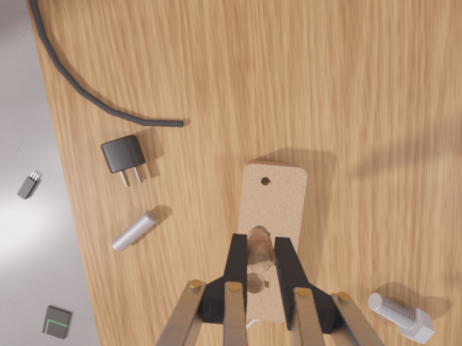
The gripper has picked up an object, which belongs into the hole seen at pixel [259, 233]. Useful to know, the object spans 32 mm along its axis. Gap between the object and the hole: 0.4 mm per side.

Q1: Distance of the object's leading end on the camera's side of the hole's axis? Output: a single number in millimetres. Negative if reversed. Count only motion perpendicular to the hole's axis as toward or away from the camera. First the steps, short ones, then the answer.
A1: Tip at (256, 237), hole at (259, 233)
Gap along the axis ≈ 44.1 mm
Pushed straight in, it lands at (254, 215)
Its miss has a component of 19.3 px towards the camera
Scale that way ≈ 1.16 px/mm
Offset = 19.3 / 1.16 = 16.6 mm
Answer: +16.6
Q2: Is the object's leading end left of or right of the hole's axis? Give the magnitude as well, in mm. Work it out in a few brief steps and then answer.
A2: Tip at (256, 237), hole at (259, 233)
Gap along the axis ≈ 44.1 mm
Pushed straight in, it lands at (254, 215)
Its miss has a component of 3.2 px left
Scale that way ≈ 1.22 px/mm
Offset = 3.2 / 1.22 = 2.6 mm
Answer: 2.6 mm left
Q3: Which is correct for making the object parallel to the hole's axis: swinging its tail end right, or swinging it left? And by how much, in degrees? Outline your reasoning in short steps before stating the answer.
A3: Tip at (256, 237)
30 mm back along its center line: (259, 260)
If it were straight, that would be at (258, 260)
The difference has a component of 0.1 px right
At about 1.89 px/mm, that's 0.1 / 1.89 = 0.1 mm
Its tail end leans asin(0.1 / 30) = 0° that way
Answer: 0°
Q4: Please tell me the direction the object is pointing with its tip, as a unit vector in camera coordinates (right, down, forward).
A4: [0.05, -0.16, 0.99]
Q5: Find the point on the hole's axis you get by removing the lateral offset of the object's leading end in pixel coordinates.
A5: (263, 260)
